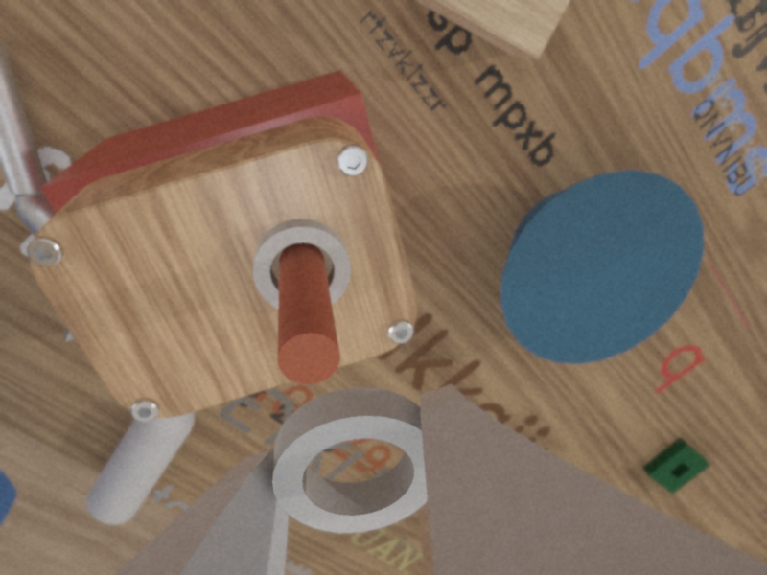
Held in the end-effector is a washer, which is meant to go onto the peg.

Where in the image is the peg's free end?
(309, 359)
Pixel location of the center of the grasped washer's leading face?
(355, 446)
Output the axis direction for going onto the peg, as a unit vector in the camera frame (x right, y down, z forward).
[-0.17, -0.46, 0.87]
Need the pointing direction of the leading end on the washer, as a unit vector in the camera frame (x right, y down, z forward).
[-0.13, -0.51, 0.85]
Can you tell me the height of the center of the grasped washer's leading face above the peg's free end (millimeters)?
19.1
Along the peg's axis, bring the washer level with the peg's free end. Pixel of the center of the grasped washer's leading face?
(340, 357)
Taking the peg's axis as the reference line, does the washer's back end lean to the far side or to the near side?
Far side
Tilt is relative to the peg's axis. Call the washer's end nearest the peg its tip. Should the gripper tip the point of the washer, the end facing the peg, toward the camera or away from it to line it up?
Away from it
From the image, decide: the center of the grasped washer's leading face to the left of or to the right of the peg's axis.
Right
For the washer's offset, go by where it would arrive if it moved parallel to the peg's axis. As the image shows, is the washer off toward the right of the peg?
Yes
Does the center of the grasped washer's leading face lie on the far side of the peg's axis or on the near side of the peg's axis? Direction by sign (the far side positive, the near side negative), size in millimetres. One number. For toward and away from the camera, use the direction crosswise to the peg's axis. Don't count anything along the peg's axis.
+0.5
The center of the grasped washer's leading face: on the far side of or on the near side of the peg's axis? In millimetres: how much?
0.5 mm to the far side
